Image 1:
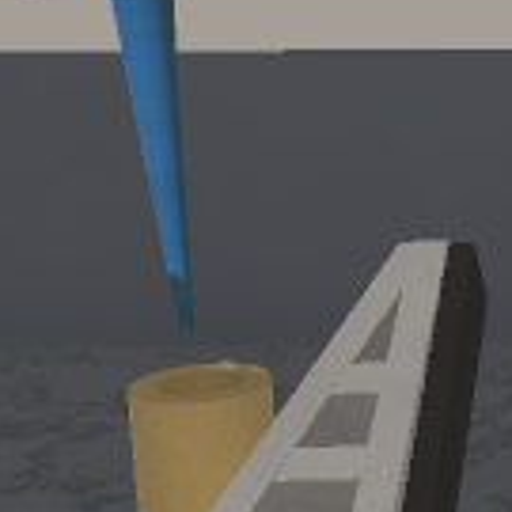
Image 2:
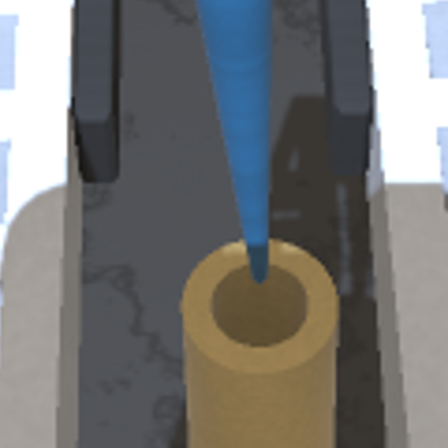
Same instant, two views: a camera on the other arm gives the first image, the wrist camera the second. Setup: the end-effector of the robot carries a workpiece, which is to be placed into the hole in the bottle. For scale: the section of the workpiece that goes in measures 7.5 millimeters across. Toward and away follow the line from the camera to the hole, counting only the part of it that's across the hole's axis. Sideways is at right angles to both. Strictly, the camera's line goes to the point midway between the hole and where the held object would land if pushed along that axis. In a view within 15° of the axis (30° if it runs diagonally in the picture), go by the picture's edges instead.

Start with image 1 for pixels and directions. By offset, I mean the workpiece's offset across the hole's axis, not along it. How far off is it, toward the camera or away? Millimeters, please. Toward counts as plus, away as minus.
+1.0 mm

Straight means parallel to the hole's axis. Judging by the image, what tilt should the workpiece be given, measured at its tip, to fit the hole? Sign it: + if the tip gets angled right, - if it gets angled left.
-2°

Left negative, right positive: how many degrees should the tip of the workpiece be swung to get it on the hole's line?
-2°

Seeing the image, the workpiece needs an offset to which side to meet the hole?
The right
